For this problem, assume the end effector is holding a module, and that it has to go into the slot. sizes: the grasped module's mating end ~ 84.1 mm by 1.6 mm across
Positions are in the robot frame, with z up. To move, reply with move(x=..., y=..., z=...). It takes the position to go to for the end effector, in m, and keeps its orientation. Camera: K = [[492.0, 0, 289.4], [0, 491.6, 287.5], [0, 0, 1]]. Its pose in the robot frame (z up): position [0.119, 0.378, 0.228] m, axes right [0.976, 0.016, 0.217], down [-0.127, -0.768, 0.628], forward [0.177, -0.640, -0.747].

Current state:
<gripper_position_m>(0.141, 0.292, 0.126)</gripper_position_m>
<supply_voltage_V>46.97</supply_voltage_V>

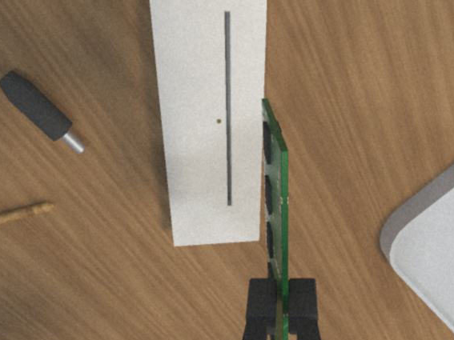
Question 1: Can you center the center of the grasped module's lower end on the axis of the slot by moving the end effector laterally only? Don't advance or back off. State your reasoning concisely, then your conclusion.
Now at (0.141, 0.292, 0.126)
Move by (-0.001, 0.003, 0.000)
x: 0.141 - 0.001 = 0.140
y: 0.292 + 0.003 = 0.295
z: 0.126 + 0.000 = 0.126
Answer: move(x=0.140, y=0.295, z=0.126)
